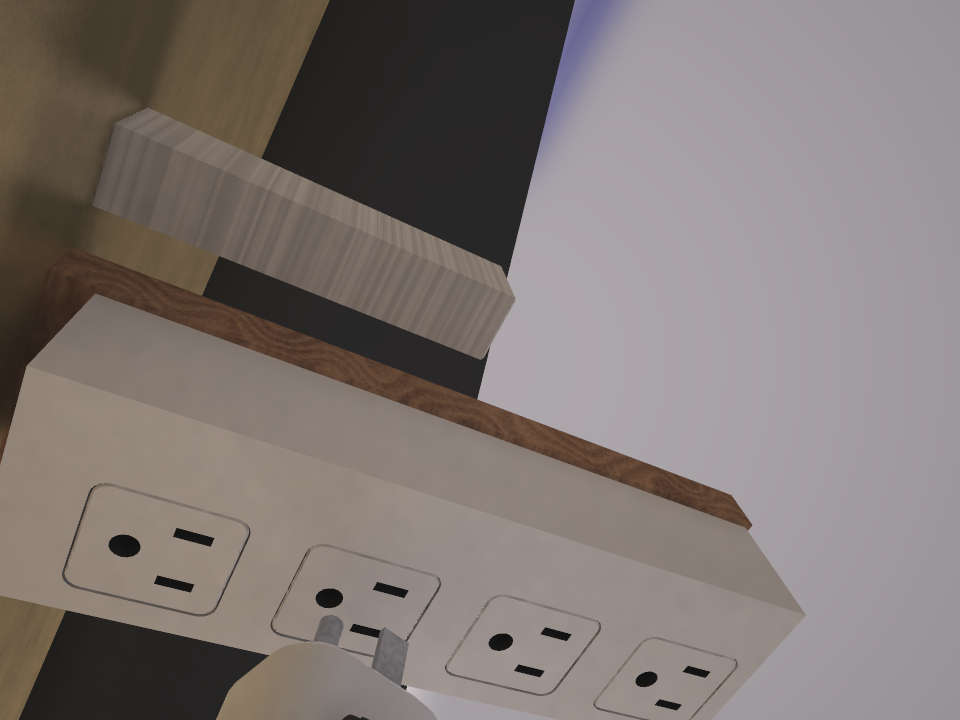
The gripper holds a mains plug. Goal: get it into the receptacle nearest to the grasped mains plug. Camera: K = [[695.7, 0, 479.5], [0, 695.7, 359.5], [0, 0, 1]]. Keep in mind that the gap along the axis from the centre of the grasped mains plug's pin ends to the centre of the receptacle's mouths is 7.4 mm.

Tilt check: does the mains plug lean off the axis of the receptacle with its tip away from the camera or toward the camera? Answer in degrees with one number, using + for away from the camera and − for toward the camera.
-1.5
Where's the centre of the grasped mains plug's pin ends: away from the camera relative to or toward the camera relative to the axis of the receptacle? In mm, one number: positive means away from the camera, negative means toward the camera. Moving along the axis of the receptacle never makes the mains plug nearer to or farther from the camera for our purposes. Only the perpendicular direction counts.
1
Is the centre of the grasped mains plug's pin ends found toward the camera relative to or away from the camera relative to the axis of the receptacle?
away
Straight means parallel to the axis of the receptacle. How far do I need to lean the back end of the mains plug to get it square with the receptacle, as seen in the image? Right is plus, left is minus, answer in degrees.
11.2°
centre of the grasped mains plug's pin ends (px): [355, 637]
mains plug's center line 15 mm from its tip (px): [336, 704]
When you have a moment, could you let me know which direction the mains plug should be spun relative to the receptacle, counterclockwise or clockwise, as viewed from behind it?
Counterclockwise
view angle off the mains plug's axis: 51.2°
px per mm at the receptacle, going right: 4.8
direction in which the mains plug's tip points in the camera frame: [0.07, -0.47, 0.88]
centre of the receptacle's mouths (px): [356, 605]
